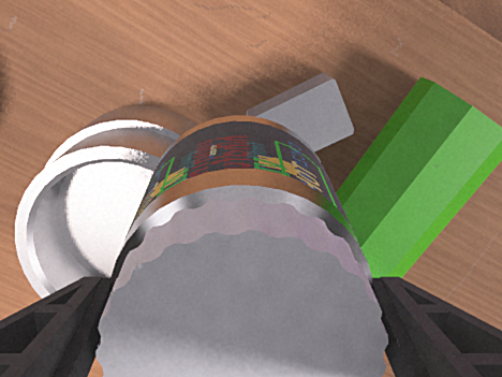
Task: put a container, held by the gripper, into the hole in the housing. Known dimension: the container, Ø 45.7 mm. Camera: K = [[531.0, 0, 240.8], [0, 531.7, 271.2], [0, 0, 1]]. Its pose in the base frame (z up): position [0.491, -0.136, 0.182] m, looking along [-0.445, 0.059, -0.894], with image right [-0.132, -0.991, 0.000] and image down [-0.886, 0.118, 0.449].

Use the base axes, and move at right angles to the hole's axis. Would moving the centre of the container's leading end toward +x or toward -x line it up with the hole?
-x

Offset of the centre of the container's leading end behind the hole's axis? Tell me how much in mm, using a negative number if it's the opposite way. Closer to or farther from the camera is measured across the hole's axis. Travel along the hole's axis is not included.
-23.9

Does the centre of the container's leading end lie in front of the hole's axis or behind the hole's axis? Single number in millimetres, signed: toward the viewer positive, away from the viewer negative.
+23.9

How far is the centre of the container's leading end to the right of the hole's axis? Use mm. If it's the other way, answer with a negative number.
+26.8

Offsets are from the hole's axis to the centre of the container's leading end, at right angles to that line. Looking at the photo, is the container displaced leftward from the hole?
No

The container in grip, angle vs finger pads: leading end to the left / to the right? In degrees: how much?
1° left

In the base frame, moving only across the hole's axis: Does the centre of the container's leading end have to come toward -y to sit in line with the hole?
No

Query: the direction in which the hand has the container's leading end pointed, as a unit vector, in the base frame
[0.04, 0.00, -1.00]

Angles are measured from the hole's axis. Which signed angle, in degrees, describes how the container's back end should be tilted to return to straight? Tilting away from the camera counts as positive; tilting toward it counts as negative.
-2°

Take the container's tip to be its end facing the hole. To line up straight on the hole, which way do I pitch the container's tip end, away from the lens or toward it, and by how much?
Away from the lens, 2°

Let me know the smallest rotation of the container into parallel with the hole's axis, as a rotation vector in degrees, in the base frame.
[0, 2, 0]

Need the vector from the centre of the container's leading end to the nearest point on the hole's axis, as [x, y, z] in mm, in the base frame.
[-10.2, 34.4, 0.0]

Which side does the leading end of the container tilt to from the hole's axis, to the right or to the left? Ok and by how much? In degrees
1° left

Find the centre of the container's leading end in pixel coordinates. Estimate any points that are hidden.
[239, 205]

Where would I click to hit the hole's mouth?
[120, 250]

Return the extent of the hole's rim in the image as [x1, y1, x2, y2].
[31, 164, 208, 324]

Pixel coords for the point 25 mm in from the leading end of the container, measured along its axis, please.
[240, 248]

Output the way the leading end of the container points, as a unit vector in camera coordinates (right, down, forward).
[-0.01, -0.48, 0.88]

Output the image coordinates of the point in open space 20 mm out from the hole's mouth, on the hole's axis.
[103, 284]

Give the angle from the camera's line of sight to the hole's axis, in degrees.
27

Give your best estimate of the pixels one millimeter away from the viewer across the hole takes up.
3.3

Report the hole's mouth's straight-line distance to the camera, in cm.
15.0 cm

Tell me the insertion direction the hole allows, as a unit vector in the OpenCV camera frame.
[0.00, -0.45, 0.89]

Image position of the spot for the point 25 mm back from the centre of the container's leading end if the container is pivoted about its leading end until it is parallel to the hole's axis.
[239, 244]
